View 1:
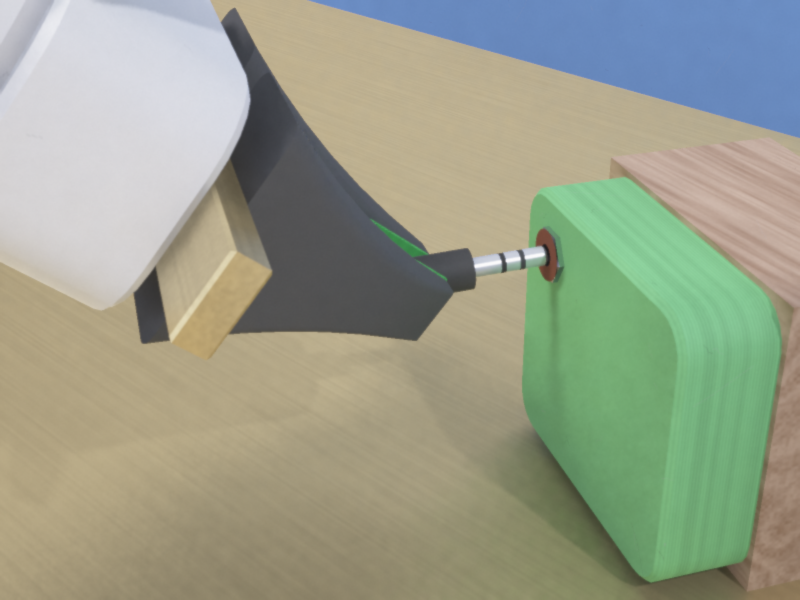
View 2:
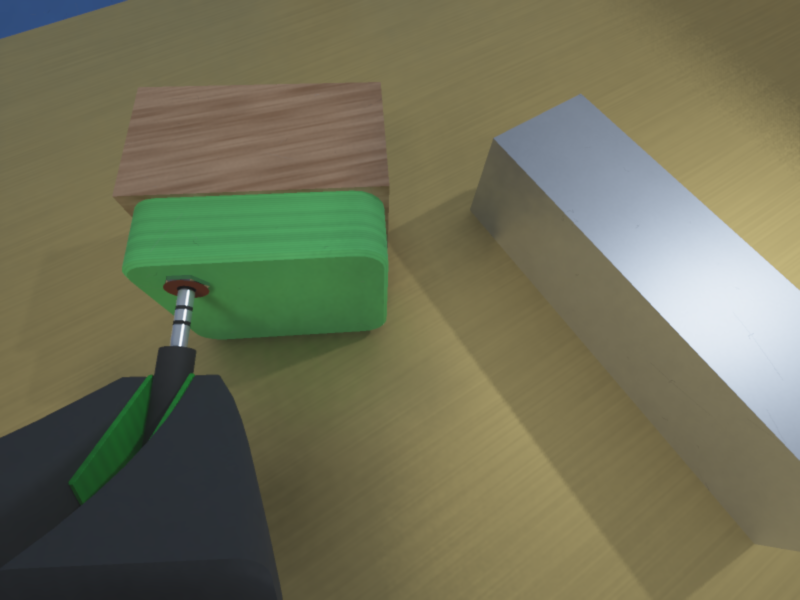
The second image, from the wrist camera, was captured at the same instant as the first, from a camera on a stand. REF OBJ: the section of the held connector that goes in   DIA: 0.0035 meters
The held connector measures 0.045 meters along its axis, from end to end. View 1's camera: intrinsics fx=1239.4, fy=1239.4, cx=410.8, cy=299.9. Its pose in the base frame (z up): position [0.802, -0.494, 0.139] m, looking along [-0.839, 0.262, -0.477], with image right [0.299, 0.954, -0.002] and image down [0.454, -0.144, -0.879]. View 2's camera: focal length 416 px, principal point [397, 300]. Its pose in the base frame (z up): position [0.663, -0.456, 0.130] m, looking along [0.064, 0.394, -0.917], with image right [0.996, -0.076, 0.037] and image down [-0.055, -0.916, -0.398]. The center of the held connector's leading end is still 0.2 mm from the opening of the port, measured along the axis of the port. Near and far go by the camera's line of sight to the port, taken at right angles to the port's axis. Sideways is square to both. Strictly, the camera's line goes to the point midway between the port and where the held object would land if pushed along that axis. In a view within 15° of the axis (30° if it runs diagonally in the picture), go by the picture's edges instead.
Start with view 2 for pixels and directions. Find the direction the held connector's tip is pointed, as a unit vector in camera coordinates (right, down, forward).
[-0.03, -0.94, 0.35]
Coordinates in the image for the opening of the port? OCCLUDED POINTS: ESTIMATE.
[186, 289]
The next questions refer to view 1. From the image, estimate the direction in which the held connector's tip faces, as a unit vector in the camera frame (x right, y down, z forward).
[0.96, -0.17, 0.20]
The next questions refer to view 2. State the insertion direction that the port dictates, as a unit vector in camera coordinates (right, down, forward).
[-0.08, -0.92, 0.39]
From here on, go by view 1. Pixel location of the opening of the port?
[546, 255]
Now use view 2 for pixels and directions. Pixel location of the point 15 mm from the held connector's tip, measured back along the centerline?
[177, 354]
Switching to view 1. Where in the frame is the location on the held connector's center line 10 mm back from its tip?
[491, 264]
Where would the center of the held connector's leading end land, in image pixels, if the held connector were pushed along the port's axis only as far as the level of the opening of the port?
[546, 255]
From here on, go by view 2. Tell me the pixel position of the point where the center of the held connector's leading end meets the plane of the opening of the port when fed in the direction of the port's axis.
[187, 289]
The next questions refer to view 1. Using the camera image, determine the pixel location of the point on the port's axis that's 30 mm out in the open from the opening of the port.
[383, 278]
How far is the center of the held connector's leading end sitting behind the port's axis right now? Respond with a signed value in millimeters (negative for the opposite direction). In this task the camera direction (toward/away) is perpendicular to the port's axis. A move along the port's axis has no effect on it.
-0.1
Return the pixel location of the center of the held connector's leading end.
[545, 255]
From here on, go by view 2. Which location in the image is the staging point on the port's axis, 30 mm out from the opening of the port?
[168, 424]
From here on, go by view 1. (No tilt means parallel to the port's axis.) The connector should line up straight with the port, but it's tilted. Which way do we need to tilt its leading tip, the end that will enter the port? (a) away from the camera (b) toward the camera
a
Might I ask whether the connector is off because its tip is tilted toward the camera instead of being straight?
Yes
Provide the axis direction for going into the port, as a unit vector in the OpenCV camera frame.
[0.95, -0.14, 0.26]
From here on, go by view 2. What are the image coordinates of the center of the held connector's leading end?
[187, 290]
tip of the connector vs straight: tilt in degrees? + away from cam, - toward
-4°
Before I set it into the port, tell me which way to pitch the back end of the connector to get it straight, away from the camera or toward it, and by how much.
Toward the camera by 4°
